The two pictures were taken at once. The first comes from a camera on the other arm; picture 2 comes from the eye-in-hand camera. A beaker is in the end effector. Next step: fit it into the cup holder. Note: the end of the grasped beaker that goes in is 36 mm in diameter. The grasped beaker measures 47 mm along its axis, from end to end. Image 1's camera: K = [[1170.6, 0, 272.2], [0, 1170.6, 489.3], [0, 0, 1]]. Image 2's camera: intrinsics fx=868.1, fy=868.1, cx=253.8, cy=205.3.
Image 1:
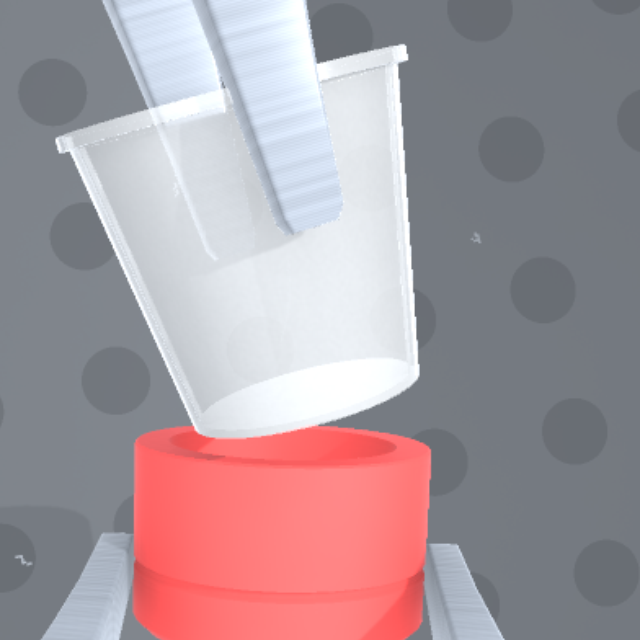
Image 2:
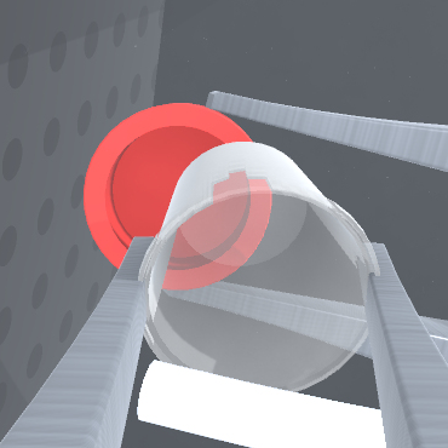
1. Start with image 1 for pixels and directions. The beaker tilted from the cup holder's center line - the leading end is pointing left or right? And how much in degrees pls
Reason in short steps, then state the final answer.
Leading end at (306, 398)
30 mm back along its center line: (258, 207)
If it were straight, that would be at (313, 201)
The difference has a component of 54.5 px left
At about 6.65 px/mm, that's 54.5 / 6.65 = 8.2 mm
Its back end leans asin(8.2 / 30) = 16° that way, so its leading end points right
Answer: 16° right

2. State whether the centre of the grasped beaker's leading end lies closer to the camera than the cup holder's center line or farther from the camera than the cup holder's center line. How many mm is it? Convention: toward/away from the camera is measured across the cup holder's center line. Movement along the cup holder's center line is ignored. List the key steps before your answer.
Leading end at (306, 398), cup holder at (283, 442)
Gap along the axis ≈ 9.4 mm
Pushed straight in, it lands at (303, 457)
Its miss has a component of 14.7 px closer to the camera
Scale that way ≈ 0.89 px/mm
Offset = 14.7 / 0.89 = 16.5 mm
Answer: 16.5 mm closer

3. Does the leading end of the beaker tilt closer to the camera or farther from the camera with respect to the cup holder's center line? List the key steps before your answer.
If it were straight, the beaker would be seen about 84° from end-on
It's seen about 77° from end-on
Its back end leans 84 - 77 = 7° closer to the camera, so its leading end points farther from the camera
Answer: farther
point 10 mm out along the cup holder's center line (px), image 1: (284, 384)
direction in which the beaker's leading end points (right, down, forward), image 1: [0.25, 0.92, 0.29]
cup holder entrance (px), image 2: (178, 198)
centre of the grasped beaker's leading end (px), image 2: (241, 206)
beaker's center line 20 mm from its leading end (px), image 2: (248, 241)
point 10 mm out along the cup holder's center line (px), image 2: (176, 203)
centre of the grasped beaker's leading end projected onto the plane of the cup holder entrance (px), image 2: (240, 202)

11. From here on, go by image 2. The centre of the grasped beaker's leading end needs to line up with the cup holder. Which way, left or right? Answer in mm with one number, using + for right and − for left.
-16.8
